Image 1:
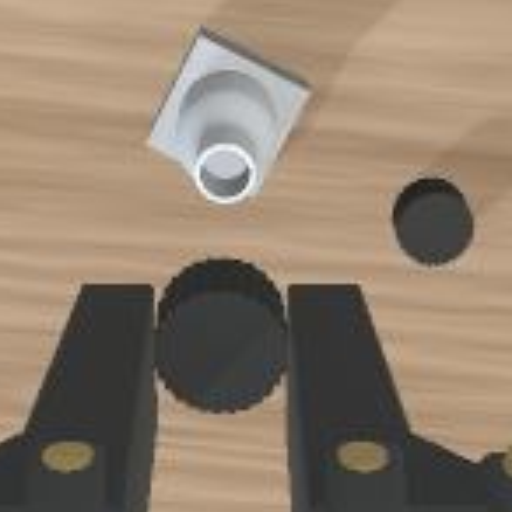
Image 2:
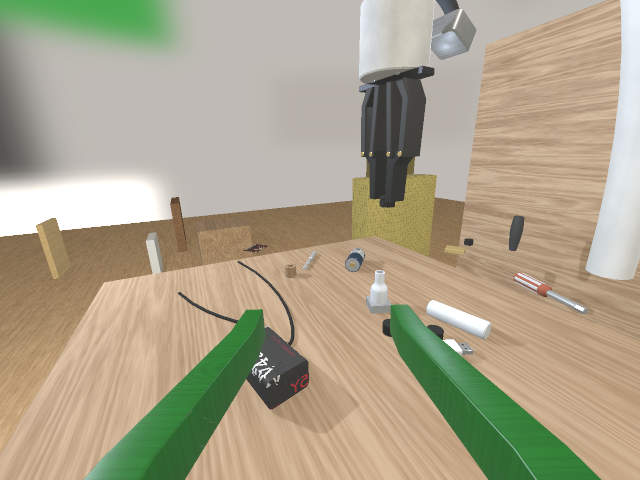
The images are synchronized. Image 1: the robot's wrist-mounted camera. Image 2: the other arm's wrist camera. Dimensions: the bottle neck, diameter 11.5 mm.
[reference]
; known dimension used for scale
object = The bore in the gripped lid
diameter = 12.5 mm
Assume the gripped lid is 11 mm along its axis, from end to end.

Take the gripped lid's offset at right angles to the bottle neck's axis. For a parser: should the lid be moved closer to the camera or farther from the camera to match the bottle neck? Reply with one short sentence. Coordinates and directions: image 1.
It should be moved farther from the camera.
